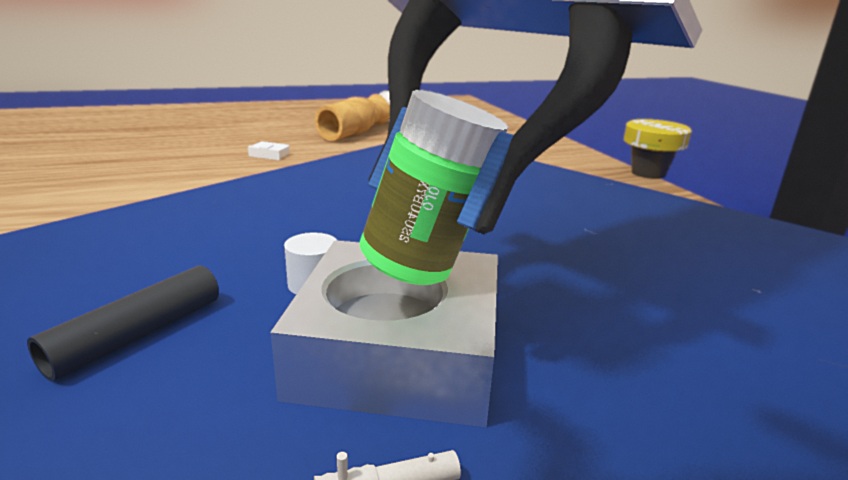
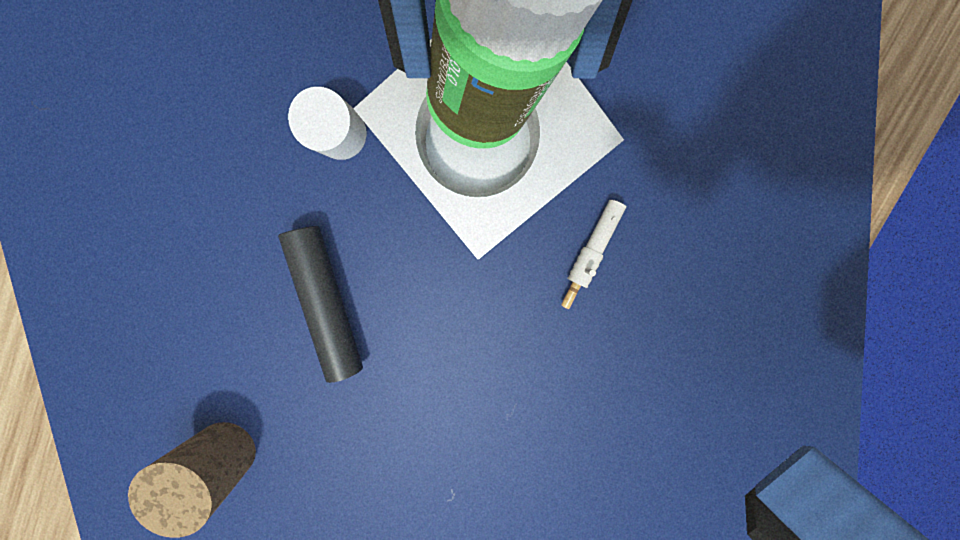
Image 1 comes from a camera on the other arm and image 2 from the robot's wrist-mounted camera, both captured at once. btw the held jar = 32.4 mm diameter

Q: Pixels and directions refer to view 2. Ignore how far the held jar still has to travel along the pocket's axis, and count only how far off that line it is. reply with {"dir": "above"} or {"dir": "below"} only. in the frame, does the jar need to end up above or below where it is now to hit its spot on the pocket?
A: {"dir": "below"}
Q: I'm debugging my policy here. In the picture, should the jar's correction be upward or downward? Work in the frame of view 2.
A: Downward
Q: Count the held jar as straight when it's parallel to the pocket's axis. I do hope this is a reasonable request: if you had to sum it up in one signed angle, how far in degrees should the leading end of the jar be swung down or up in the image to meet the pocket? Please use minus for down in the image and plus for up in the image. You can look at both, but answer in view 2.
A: +13°
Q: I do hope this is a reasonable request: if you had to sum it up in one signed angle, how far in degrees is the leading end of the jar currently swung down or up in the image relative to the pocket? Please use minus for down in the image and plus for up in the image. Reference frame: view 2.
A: -13°
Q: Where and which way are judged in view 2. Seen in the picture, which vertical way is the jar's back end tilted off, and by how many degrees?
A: Up, 13°
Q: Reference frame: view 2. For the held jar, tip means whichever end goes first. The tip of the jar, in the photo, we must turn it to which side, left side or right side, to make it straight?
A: right
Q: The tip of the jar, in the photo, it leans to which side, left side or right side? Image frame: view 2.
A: left
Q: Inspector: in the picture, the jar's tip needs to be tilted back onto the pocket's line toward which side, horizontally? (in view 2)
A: Right
